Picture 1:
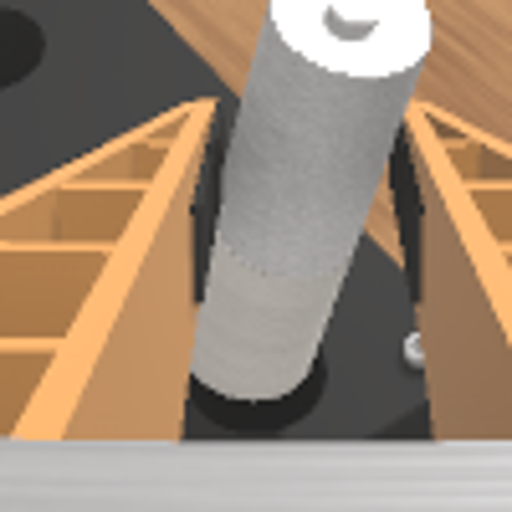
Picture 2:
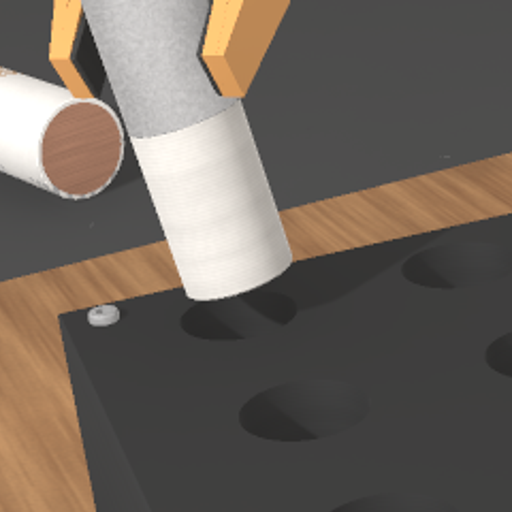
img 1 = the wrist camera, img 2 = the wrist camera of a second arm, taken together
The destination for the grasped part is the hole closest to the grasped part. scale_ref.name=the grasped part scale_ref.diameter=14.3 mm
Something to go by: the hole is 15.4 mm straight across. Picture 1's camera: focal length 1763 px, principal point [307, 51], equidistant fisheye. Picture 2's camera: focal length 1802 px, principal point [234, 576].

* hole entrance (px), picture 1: [255, 373]
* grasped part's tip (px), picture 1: [245, 345]
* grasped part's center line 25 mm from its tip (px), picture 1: [293, 198]
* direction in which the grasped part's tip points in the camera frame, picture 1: [-0.21, 0.69, 0.70]
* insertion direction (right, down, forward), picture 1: [0.00, 0.70, 0.71]
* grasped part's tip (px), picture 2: [240, 277]
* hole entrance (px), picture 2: [238, 314]
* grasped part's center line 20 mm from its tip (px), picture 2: [188, 128]
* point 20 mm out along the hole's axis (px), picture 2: [217, 166]
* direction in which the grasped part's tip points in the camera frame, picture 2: [0.32, 0.84, 0.43]
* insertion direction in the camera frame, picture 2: [0.13, 0.84, 0.52]
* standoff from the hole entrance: 5 mm
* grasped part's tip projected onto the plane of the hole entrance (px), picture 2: [245, 315]
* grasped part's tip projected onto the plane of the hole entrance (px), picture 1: [246, 373]
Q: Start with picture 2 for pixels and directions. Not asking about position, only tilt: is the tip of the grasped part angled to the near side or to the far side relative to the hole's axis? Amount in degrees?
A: 5° to the near side
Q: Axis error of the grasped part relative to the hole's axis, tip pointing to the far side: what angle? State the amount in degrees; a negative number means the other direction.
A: -5
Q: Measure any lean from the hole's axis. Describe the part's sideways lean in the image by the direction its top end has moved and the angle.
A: Left, 11°
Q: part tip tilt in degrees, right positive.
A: 11
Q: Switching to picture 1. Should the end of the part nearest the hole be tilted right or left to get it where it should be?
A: right
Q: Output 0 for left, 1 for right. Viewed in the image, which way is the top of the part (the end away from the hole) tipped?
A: 1
